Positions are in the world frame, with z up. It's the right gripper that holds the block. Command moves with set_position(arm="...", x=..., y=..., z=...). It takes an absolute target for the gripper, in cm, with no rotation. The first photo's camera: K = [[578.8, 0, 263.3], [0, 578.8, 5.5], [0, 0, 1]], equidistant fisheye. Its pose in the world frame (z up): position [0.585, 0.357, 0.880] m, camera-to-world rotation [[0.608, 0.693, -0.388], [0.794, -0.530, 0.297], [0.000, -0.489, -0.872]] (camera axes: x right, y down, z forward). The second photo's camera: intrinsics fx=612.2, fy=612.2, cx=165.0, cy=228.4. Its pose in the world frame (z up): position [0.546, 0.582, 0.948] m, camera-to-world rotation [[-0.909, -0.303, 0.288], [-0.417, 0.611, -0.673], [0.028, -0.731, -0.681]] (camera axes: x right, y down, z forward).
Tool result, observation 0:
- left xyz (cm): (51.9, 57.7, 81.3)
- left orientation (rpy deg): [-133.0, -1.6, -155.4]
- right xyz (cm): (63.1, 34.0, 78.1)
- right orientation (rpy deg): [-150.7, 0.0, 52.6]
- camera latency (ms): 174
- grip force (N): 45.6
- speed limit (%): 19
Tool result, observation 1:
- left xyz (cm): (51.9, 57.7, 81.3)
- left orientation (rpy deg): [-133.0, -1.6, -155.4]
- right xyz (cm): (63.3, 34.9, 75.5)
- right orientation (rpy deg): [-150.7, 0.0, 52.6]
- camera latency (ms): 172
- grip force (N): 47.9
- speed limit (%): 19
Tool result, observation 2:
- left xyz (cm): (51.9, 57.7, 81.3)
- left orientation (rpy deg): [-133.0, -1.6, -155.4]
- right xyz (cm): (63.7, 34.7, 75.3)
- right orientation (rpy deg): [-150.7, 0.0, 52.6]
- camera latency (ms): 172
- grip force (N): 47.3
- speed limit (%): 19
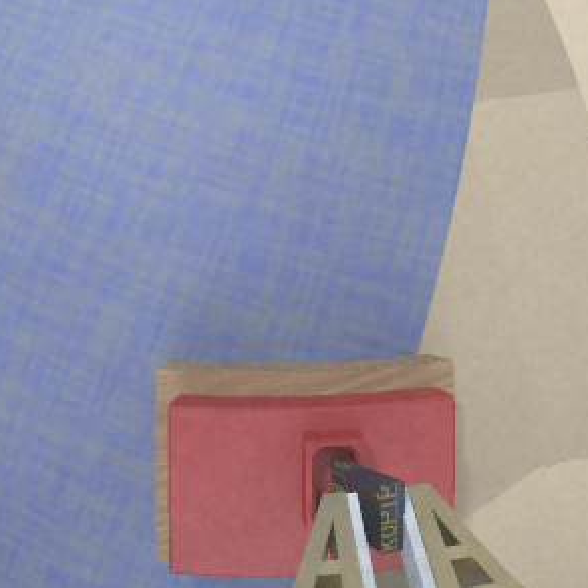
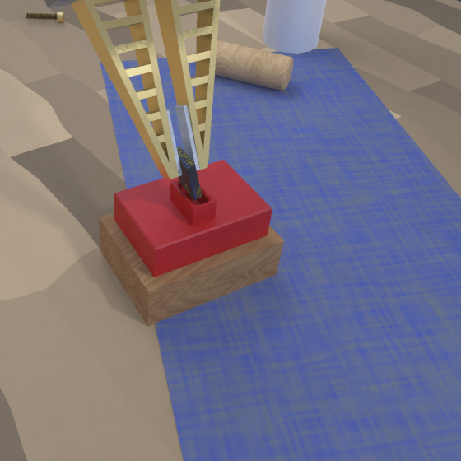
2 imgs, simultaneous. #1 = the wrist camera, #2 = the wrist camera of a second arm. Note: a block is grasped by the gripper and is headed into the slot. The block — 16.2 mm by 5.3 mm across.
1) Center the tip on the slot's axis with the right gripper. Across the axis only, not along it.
set_position(arm="right", x=63.6, y=34.7, z=75.3)
